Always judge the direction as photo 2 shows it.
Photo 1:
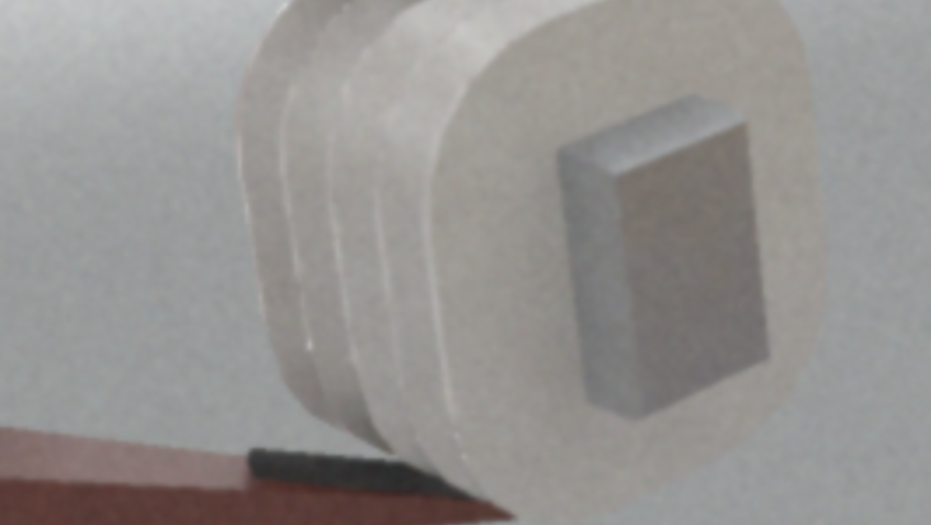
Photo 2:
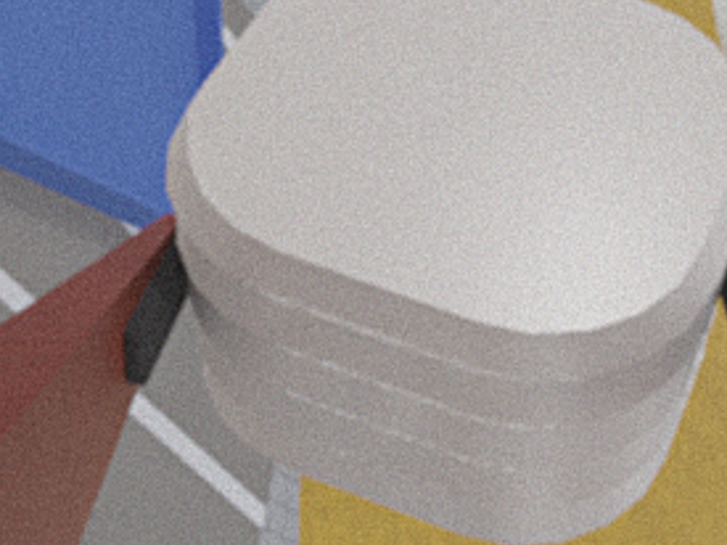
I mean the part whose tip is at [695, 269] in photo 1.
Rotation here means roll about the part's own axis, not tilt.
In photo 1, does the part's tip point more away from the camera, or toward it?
Toward
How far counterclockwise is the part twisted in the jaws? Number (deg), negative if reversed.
-20
